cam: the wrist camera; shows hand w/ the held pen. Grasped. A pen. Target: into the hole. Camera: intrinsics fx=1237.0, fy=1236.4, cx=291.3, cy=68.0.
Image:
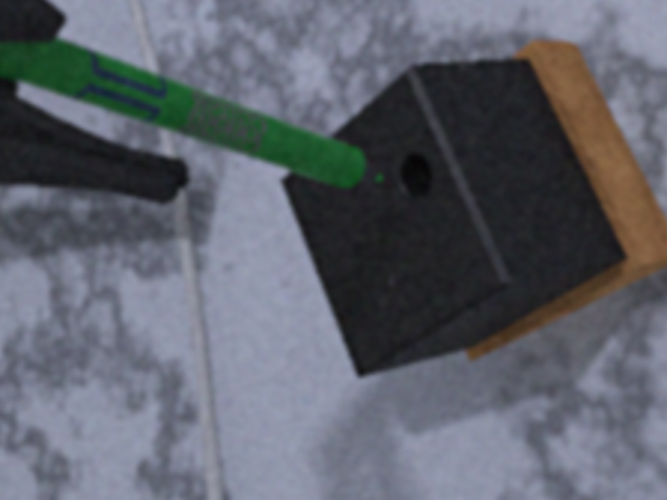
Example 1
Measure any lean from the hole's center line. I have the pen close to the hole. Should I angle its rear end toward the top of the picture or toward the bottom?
Bottom
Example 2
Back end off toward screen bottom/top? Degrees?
Toward screen top, 16°
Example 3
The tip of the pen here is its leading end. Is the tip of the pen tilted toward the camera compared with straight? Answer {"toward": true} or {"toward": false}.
{"toward": false}
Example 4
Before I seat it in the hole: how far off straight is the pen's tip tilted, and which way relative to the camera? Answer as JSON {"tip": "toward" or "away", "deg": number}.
{"tip": "away", "deg": 14}
